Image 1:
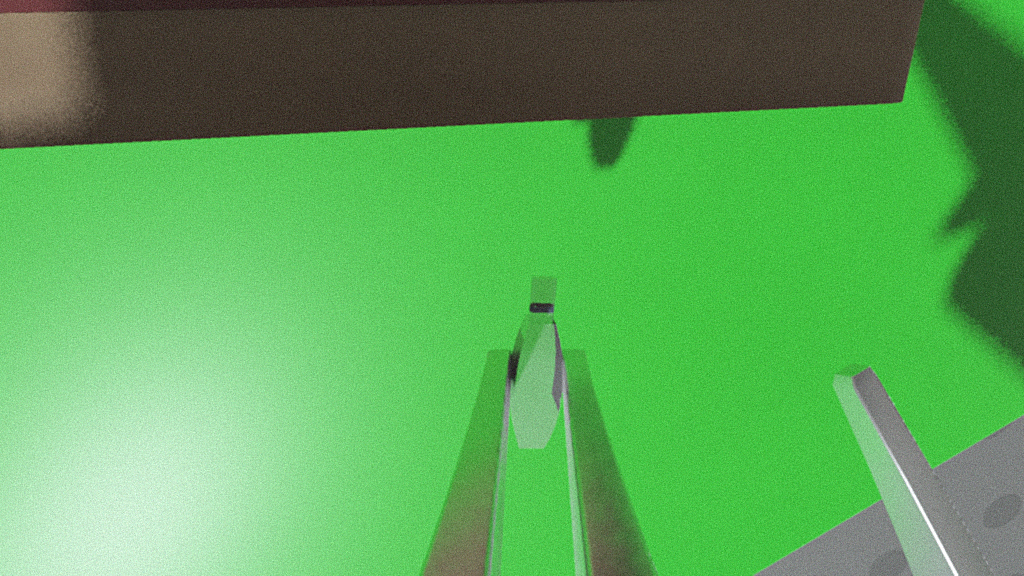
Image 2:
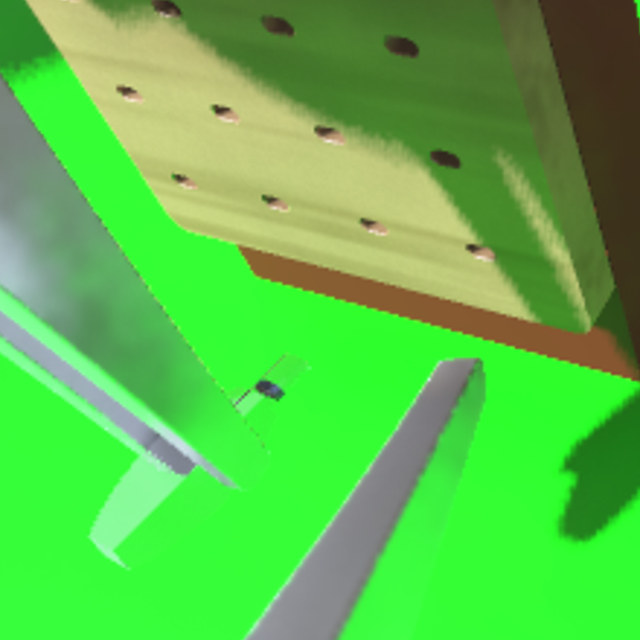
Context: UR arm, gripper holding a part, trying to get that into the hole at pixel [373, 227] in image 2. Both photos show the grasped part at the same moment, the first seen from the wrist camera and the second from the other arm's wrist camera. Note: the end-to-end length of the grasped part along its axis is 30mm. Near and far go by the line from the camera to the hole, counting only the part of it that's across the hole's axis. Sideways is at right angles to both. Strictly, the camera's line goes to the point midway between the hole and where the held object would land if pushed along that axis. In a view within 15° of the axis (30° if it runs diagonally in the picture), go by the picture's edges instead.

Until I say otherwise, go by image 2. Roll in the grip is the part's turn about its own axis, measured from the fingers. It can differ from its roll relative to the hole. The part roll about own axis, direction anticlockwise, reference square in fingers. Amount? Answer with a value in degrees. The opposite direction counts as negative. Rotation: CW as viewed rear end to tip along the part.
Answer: -9
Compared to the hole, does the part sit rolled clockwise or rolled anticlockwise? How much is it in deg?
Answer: 4 degrees anticlockwise
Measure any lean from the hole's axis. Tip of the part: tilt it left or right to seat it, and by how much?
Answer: Left by 6°
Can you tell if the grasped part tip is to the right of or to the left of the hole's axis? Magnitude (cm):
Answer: 0.31 cm right
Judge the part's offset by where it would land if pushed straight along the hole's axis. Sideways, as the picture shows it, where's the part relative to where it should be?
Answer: Too far right
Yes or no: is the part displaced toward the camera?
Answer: Yes
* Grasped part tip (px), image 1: (544, 277)
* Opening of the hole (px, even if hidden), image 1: (453, 82)
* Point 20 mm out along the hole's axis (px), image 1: (461, 214)
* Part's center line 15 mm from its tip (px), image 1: (536, 364)
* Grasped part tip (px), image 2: (298, 360)
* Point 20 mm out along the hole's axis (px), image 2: (293, 327)
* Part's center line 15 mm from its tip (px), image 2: (209, 451)
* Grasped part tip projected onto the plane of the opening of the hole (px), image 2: (421, 202)
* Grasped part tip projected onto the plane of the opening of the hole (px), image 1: (544, 82)
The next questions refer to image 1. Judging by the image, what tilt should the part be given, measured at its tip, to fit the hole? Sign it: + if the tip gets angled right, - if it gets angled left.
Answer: -5°
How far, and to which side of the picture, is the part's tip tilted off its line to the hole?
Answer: 5° to the right
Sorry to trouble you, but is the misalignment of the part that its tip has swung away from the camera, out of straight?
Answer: Yes
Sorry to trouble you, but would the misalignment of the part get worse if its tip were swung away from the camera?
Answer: Yes
